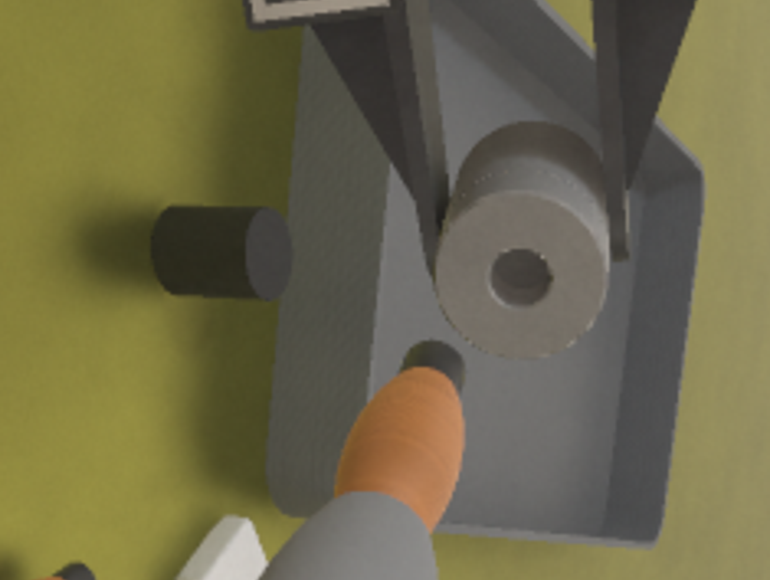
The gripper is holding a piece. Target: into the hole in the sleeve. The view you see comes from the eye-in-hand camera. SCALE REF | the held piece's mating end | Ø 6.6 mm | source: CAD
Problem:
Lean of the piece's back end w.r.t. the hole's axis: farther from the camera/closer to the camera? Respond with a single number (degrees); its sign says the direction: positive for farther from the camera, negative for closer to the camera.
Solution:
0.7
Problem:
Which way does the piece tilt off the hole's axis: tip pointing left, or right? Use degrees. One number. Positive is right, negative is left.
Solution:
2.8
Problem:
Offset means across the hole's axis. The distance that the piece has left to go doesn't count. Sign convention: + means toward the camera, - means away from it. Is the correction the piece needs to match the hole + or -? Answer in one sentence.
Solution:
The correction is +.
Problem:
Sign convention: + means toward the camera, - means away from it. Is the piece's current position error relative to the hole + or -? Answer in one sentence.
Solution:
The error is -.
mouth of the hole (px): x=519, y=279
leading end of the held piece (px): x=434, y=368
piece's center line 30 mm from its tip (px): x=379, y=524
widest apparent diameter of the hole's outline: 61 px
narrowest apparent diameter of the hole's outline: 58 px
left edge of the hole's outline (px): x=490, y=272
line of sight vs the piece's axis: 27.9°
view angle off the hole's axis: 23.1°
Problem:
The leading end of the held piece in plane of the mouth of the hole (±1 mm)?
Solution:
no
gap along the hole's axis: 21.9 mm
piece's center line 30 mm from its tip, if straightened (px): x=396, y=524
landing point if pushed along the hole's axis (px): x=456, y=281
